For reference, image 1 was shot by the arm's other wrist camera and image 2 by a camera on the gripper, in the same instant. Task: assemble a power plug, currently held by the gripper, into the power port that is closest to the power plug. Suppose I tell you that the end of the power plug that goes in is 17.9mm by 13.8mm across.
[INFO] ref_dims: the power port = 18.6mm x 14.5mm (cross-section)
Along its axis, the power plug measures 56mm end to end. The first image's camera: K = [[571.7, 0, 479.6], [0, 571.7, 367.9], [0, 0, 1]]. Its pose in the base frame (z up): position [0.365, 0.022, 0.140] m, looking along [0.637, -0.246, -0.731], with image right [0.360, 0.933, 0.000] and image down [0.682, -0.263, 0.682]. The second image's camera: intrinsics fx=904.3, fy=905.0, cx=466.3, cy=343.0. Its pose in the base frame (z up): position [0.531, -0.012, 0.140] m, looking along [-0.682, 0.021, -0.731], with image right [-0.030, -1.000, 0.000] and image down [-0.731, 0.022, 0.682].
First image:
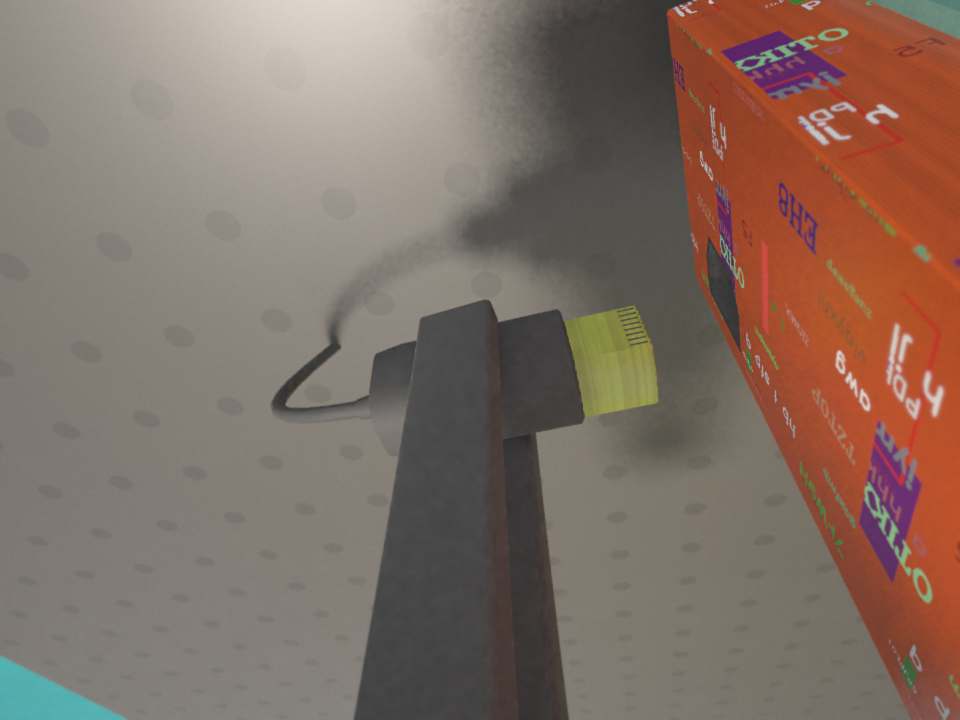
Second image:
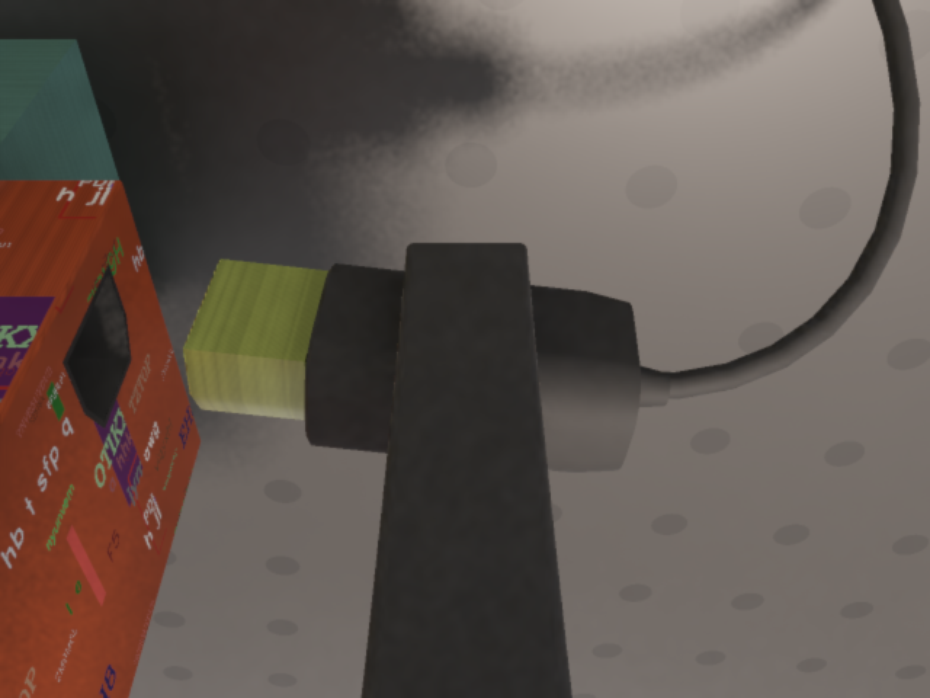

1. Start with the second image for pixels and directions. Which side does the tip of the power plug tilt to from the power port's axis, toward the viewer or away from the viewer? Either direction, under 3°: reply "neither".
neither
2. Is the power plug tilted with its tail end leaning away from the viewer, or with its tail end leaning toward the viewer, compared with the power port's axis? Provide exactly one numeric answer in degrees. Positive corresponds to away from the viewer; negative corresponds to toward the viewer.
2
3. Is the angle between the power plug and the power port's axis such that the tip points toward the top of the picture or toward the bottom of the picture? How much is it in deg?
6° up
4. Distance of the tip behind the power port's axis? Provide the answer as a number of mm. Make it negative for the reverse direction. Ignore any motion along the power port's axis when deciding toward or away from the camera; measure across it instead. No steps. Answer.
-7.8
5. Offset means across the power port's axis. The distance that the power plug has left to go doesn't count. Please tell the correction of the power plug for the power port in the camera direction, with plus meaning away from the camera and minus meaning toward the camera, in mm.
+7.8 mm
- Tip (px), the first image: (645, 349)
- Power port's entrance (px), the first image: (722, 289)
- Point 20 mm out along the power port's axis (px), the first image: (621, 315)
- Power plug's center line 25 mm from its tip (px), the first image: (526, 374)
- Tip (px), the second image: (206, 340)
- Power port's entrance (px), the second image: (103, 353)
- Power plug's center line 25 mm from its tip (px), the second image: (392, 360)
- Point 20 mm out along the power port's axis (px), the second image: (243, 353)
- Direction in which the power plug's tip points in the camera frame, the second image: [-0.99, -0.11, -0.03]
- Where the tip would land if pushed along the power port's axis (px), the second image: (79, 340)
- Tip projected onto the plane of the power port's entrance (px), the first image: (730, 328)
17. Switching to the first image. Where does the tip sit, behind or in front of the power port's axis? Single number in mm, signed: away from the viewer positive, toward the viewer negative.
1.1
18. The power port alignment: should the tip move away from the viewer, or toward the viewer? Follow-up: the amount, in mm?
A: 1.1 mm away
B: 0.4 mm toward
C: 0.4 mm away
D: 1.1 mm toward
D
